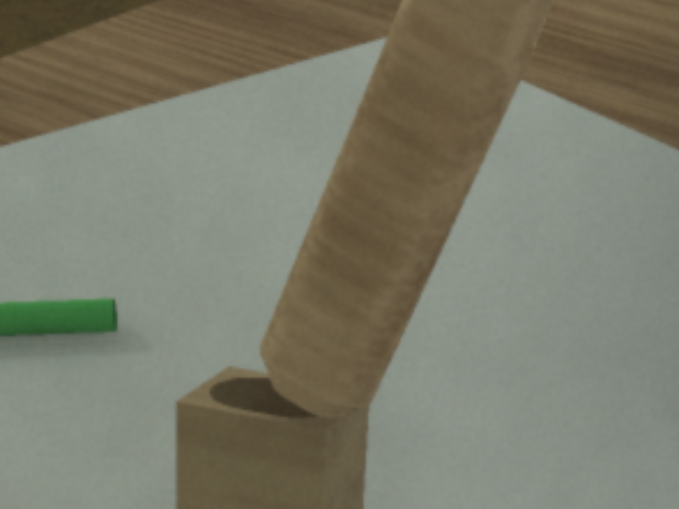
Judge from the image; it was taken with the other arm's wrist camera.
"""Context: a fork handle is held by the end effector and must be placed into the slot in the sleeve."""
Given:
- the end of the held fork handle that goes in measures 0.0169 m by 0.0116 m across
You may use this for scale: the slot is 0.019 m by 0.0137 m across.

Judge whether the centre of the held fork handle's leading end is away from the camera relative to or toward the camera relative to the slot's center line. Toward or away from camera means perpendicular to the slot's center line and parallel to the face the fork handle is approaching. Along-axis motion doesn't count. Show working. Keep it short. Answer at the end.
Leading end at [306, 396], slot at [275, 396]
Gap along the axis ≈ 3.9 mm
Pushed straight in, it lands at [305, 423]
Its miss has a component of 25.0 px toward the camera
Scale that way ≈ 2.56 px/mm
Offset = 25.0 / 2.56 = 9.8 mm
Answer: toward
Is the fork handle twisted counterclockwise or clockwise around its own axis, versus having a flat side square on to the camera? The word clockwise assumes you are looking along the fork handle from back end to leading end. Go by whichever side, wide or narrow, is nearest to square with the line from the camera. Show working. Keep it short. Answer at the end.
Across its leading end, its midline runs from [275, 377] to [337, 415]
Square to the camera, that would run from [271, 381] to [340, 411]
So it's rolled about 16° clockwise
Answer: clockwise
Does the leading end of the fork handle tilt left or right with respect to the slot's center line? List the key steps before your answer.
Leading end at [306, 396]
50 mm back along its center line: [453, 60]
If it were straight, that would be at [321, 15]
The difference has a component of 131.4 px right
At about 8.2 px/mm, that's 131.4 / 8.2 = 16.0 mm
Its back end leans asin(16.0 / 50) = 19° that way, so its leading end points left
Answer: left
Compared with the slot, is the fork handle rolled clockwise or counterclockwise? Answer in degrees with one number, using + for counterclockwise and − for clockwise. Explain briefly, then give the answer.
Across its leading end, its midline runs from [275, 377] to [337, 415]
Matched to the slot, that would run from [274, 378] to [338, 414]
So it's rolled about 2° clockwise
Answer: -2
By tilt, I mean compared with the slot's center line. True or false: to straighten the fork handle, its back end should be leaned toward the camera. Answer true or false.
false
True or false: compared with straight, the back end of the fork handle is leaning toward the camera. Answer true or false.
true
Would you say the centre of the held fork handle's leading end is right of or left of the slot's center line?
right
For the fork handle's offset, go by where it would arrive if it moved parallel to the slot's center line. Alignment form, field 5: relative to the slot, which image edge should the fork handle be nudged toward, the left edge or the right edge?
Left edge
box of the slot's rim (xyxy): [209, 377, 340, 417]
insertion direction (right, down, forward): [-0.09, 0.91, 0.41]
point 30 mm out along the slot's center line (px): [281, 188]
